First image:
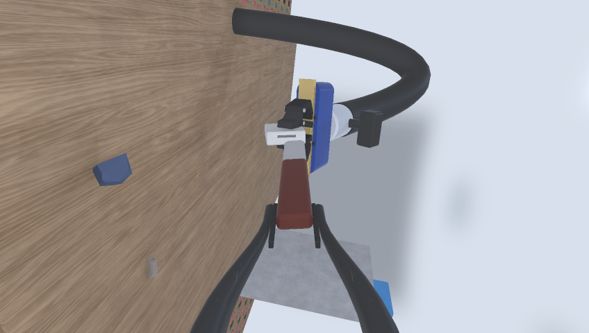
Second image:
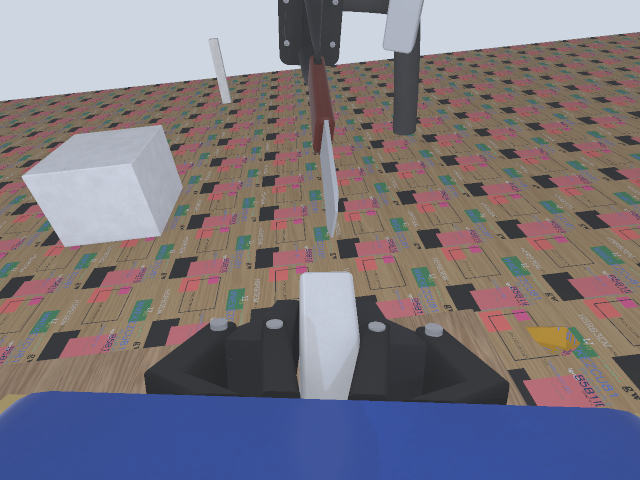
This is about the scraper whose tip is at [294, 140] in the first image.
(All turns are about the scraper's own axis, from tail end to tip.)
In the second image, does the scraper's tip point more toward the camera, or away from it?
Toward
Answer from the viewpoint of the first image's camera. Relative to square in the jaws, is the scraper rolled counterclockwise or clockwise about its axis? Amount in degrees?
Counterclockwise, 3°
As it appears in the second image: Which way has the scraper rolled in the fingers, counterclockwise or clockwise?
Clockwise
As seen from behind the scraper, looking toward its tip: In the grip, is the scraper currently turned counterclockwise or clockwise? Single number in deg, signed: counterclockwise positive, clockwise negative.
3
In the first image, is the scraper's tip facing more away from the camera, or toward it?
Away
